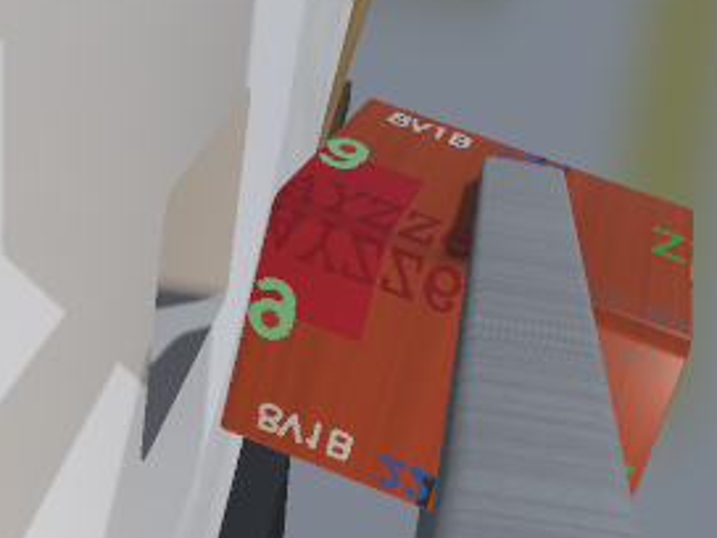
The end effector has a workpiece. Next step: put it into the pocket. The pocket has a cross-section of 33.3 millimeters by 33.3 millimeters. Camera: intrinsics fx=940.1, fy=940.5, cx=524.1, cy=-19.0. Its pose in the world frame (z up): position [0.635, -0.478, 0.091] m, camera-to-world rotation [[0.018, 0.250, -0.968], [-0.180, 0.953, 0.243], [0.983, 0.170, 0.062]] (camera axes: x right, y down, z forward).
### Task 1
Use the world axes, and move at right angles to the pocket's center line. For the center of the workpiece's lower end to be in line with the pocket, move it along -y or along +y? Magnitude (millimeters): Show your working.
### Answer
Move down in the image ≈ 2.6 mm, along [0.53, 0.85, 0.00]
Move farther from the camera ≈ -4.0 mm, along [-0.85, 0.53, 0.00]
y: 2.6 × 0.85 + -4.0 × 0.53 = 0.1 mm
Answer: +y, 0.1 mm
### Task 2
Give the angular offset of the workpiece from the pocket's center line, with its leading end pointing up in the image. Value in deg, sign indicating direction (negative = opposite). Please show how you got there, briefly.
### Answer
Leading end at (303, 248)
30 mm back along its center line: (525, 330)
If it were straight, that would be at (534, 283)
The difference has a component of 47.3 px down in the image
At about 8.34 px/mm, that's 47.3 / 8.34 = 5.7 mm
Its tail end leans asin(5.7 / 30) = 11° that way, so its leading end points up in the image
Answer: +11
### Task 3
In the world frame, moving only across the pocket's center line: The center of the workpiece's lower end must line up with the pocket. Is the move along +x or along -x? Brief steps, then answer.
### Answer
Move down in the image ≈ 2.6 mm, along [0.53, 0.85, 0.00]
Move farther from the camera ≈ -4.0 mm, along [-0.85, 0.53, 0.00]
x: 2.6 × 0.53 + -4.0 × -0.85 = 4.8 mm
Answer: +x
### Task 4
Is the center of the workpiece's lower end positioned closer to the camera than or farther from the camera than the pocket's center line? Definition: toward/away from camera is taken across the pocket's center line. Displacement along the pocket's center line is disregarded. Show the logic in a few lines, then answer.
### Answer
Leading end at (303, 248), pocket at (201, 255)
Gap along the axis ≈ 11.3 mm
Pushed straight in, it lands at (213, 234)
Its miss has a component of 6.7 px farther from the camera
Scale that way ≈ 1.7 px/mm
Offset = 6.7 / 1.7 = 3.9 mm
Answer: farther
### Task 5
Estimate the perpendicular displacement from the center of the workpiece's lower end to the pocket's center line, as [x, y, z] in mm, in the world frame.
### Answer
[4.8, 0.1, 0.0]
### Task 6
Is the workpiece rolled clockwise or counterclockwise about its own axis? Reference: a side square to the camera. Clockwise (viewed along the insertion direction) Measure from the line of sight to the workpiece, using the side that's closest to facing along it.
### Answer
counterclockwise
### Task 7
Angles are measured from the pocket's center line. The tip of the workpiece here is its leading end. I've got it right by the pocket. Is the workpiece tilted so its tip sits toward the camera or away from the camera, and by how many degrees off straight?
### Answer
Tip away from the camera, 7°
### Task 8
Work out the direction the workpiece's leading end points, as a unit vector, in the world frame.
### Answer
[-0.20, -0.10, -0.98]
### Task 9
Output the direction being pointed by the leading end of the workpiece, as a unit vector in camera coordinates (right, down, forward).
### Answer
[-0.94, -0.31, 0.11]
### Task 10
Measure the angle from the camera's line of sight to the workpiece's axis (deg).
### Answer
77 degrees
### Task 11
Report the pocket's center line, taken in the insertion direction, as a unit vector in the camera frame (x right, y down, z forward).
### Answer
[-0.98, -0.17, -0.06]
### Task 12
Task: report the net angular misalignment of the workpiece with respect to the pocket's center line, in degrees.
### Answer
13 degrees
